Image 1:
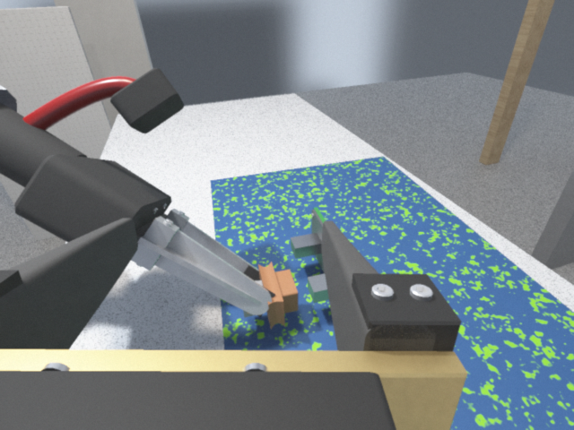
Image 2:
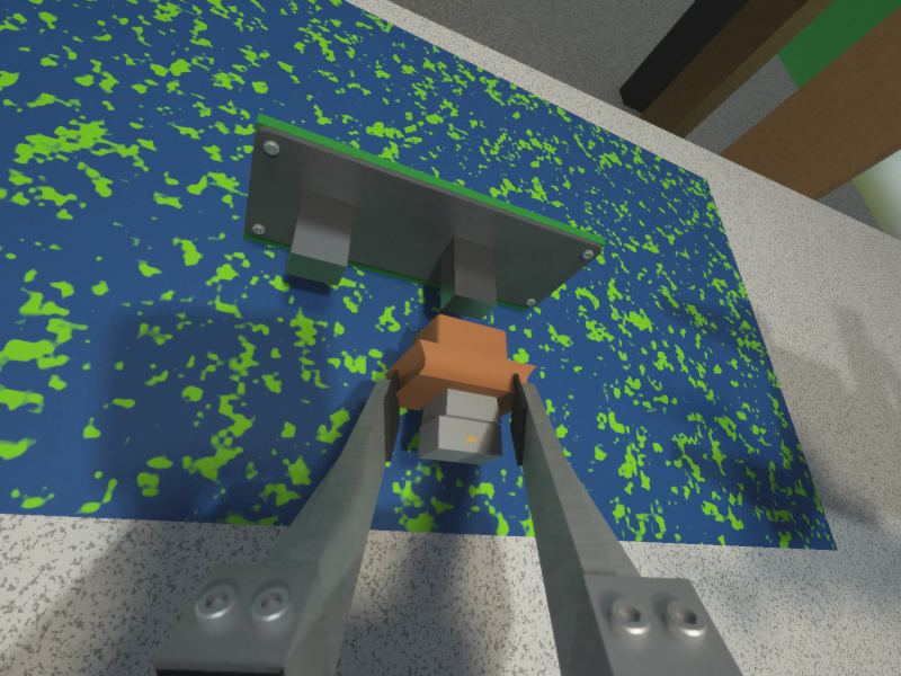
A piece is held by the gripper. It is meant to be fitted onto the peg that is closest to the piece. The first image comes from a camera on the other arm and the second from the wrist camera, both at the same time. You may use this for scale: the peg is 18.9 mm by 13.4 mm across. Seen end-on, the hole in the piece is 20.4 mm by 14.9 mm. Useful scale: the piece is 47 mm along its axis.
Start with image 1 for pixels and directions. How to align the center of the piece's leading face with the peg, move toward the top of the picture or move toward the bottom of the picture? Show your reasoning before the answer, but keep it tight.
Leading end at (293, 289), peg at (310, 290)
Gap along the axis ≈ 14.0 mm
Pushed straight on, it lands at (309, 286)
Its miss has a component of 4.1 px toward the top of the picture
Scale that way ≈ 1.15 px/mm
Offset = 4.1 / 1.15 = 3.6 mm
So: down
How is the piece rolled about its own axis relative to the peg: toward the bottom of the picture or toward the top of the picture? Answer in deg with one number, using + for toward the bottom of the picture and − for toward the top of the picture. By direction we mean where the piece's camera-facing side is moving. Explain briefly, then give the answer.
Across its leading end, its midline runs from (289, 277) to (298, 302)
Matched to the peg, that would run from (289, 278) to (298, 301)
So it's rolled about 2° toward the bottom of the picture
So: +2
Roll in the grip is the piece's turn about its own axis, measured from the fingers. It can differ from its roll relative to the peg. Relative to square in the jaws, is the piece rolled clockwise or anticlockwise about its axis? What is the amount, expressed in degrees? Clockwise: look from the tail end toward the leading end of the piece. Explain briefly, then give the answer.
Across its leading end, its midline runs from (289, 277) to (298, 302)
Square in the fingers, that would run from (290, 284) to (297, 295)
So it's rolled about 28° clockwise
So: clockwise, 28°
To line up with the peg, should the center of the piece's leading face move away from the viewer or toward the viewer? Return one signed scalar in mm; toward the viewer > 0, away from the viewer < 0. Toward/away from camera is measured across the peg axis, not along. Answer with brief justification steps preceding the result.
Image 1: leading end at (293, 289), peg at (310, 290)
Image 2: leading end at (458, 335), peg at (468, 307)
Let g be the gap along the axis, d the offset away from image 1's camera, and s the offset downward in image 1
s ≈ -3.6 mm
In image 1 it looks 14.3 mm out along the axis: 0.98 g + 0.2 d = 14.3
In image 2 it looks -4.2 mm across the axis (right is positive): -0.95 d + 0.32 s = -4.2
Solving: g = 13.9 mm, d = 3.2 mm
So: +3.2
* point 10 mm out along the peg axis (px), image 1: (299, 292)
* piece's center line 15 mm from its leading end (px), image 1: (277, 293)
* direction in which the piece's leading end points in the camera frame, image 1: [0.97, -0.17, 0.19]
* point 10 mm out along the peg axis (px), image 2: (469, 329)
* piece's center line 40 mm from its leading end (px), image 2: (460, 437)
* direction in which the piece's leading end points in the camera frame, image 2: [-0.01, -0.89, 0.46]
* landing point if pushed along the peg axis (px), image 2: (458, 305)
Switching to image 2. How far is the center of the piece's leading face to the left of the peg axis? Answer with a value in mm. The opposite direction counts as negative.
+4.2
